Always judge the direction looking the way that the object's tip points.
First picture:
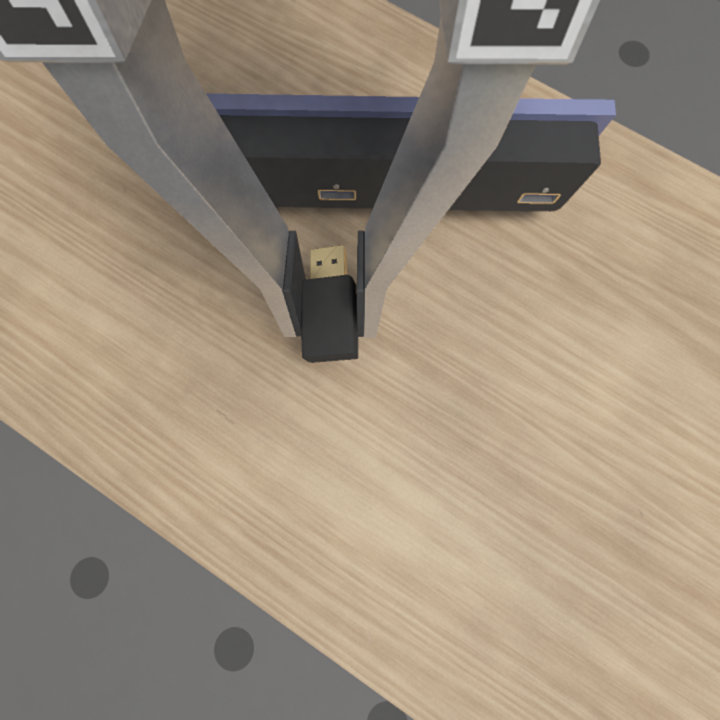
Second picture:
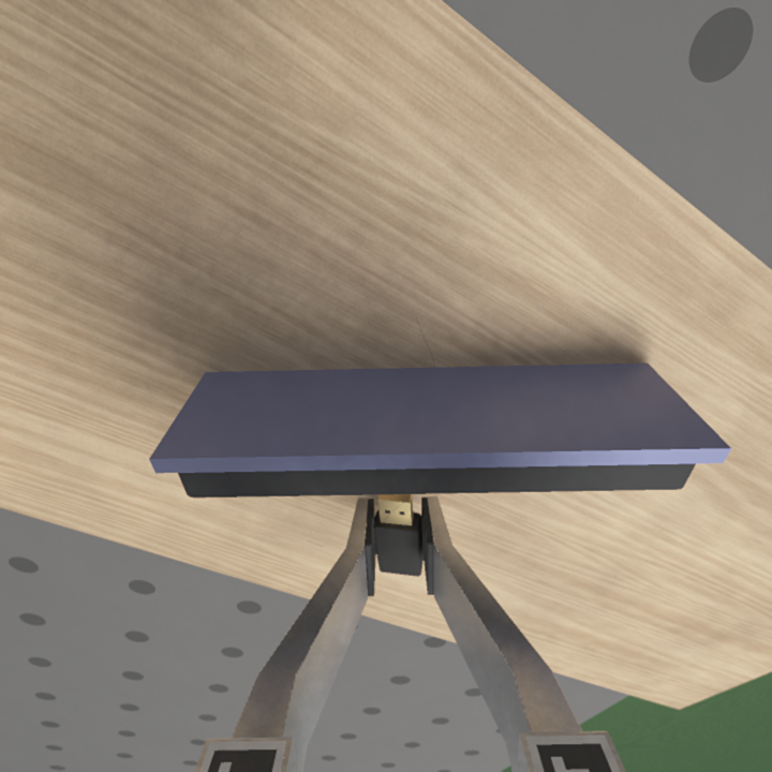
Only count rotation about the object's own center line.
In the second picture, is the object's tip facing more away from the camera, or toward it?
toward
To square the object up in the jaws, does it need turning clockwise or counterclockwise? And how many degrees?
11° clockwise
